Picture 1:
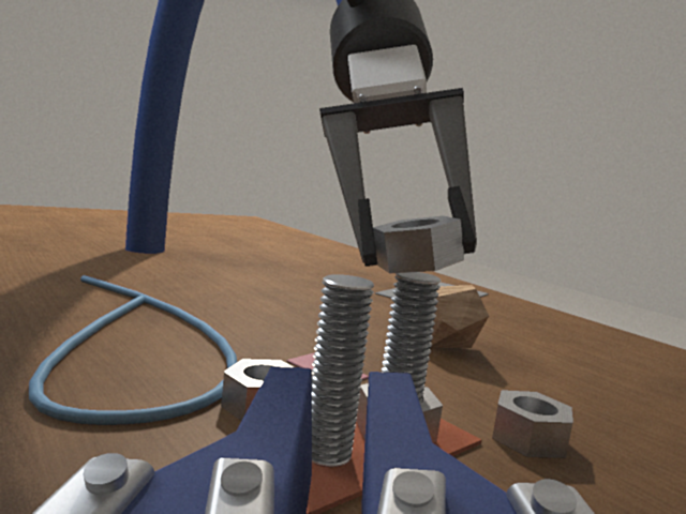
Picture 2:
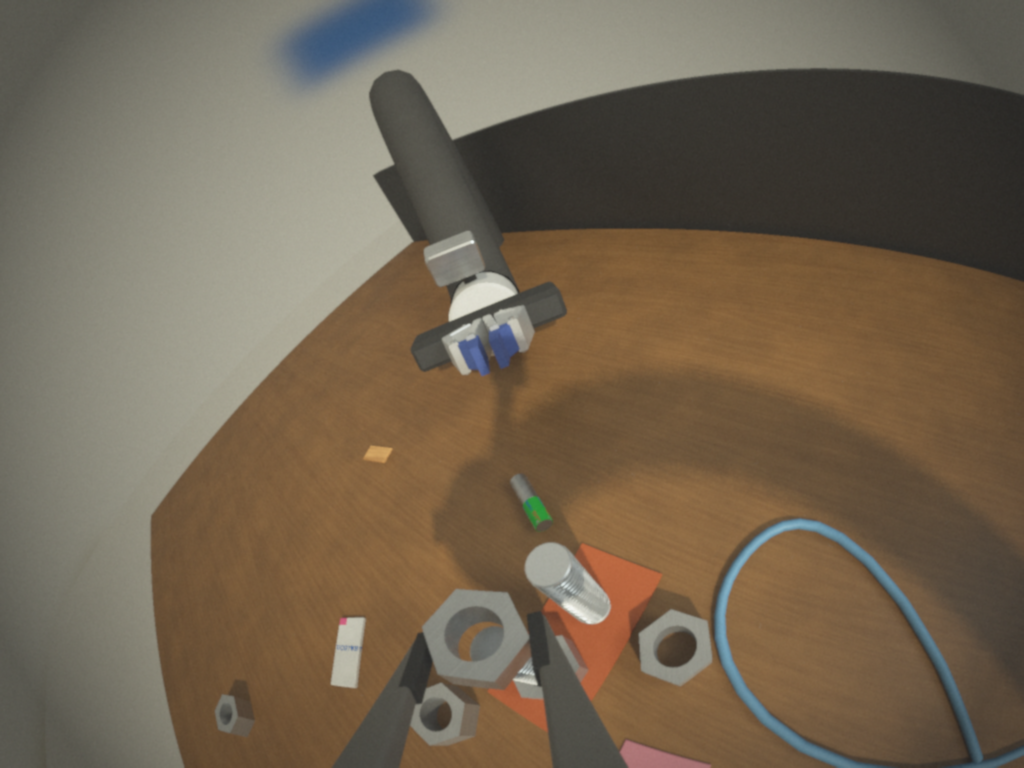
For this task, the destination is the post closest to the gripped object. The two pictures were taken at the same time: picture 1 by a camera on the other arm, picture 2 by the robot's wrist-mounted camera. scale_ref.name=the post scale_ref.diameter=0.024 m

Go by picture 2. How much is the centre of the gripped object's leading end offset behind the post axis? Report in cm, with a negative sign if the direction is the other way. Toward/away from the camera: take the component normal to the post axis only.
-0.01
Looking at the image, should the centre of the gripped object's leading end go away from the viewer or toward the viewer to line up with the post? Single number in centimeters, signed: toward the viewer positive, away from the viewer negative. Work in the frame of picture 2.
-0.01
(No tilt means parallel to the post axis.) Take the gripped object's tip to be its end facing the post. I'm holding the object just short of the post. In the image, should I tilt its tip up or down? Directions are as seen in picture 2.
Up
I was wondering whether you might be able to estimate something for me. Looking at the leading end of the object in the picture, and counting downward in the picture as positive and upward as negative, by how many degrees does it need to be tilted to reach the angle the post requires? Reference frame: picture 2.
-10°
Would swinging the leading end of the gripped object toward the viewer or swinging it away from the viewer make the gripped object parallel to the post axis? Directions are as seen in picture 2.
Toward
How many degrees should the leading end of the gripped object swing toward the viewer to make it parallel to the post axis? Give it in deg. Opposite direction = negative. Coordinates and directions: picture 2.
11
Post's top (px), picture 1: (418,275)
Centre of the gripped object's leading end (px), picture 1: (419,263)
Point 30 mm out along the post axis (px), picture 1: (426,216)
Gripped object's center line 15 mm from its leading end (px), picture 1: (416,234)
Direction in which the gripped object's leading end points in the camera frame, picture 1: [0.14, 0.97, 0.19]
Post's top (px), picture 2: (491,649)
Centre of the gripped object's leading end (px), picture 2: (485,646)
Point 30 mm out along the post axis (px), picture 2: (457,635)
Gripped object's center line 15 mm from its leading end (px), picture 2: (477,637)
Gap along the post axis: 0.63 cm
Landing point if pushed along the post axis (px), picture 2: (491,649)
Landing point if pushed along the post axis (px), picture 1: (418,275)
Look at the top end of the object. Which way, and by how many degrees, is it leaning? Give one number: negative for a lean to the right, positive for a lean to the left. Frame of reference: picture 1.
+14°
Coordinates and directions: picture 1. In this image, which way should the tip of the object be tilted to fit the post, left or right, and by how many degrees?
Left, 14 degrees
